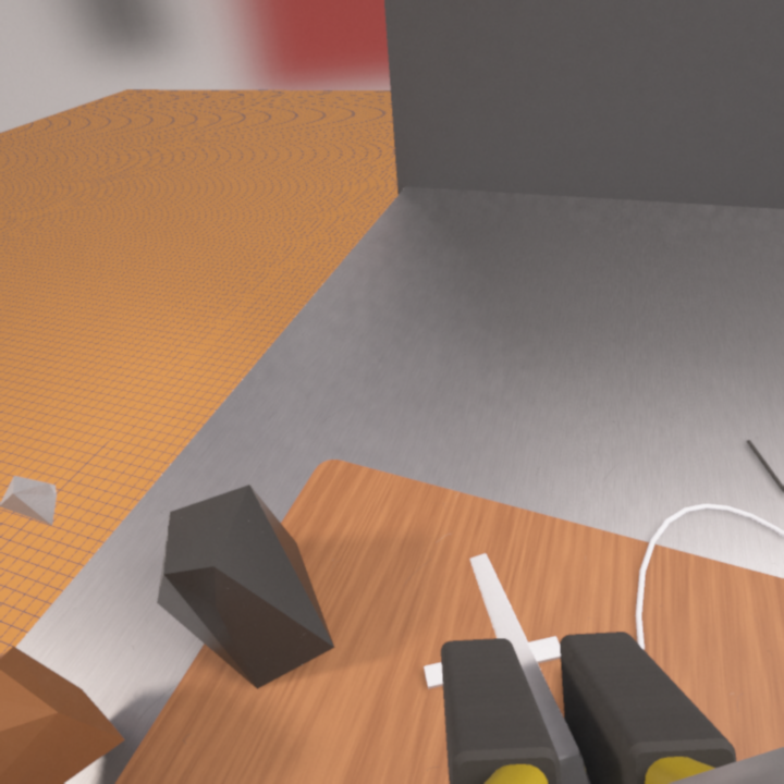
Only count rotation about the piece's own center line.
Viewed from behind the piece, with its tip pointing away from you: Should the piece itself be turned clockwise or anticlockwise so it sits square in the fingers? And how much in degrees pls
15° clockwise

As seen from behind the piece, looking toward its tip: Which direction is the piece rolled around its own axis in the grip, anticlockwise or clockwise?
Anticlockwise

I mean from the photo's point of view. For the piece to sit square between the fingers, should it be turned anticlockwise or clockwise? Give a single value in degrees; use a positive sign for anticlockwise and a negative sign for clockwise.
-15
